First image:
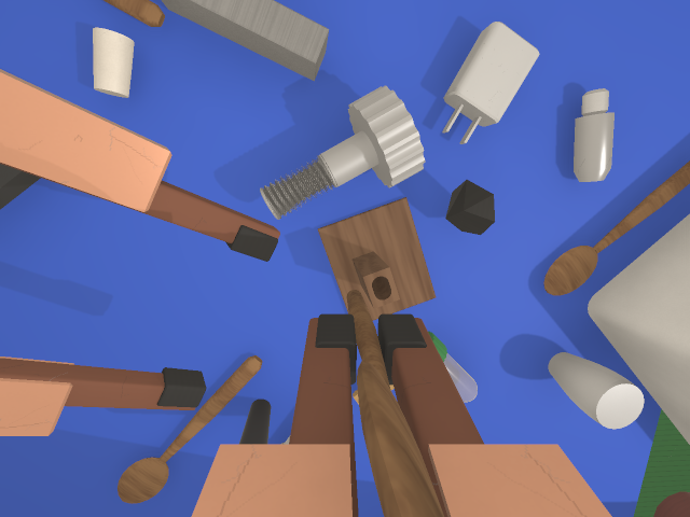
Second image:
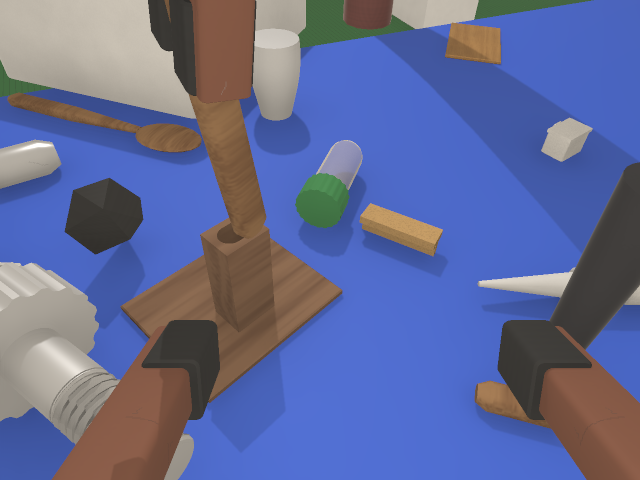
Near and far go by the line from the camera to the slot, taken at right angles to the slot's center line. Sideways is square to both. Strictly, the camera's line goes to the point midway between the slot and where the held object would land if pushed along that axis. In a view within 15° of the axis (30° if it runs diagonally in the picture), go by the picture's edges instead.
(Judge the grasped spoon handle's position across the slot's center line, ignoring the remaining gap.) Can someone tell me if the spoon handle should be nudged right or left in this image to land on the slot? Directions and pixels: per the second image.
It should be nudged left.
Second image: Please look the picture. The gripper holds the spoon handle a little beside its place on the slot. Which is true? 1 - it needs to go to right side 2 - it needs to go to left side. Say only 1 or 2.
2
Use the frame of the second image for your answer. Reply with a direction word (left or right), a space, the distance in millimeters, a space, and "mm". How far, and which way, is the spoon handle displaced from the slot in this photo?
right 5.4 mm
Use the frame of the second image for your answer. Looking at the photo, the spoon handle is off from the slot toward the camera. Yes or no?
Yes
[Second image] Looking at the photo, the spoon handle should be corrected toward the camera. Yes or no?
No
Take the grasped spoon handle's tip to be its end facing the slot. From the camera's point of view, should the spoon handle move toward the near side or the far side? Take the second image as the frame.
Toward the far side.
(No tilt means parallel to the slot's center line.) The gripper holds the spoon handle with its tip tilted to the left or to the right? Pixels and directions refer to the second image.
The tip is tilted to the right.
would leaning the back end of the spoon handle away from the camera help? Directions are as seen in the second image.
yes
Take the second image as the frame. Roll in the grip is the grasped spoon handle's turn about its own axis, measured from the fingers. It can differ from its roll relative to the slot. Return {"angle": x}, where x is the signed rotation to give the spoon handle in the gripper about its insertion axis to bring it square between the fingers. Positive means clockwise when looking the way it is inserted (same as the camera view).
{"angle": 23}
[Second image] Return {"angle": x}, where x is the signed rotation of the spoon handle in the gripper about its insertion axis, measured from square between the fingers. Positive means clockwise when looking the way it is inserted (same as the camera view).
{"angle": -23}
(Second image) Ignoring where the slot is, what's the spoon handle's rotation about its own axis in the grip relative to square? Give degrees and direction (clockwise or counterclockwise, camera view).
23° counterclockwise
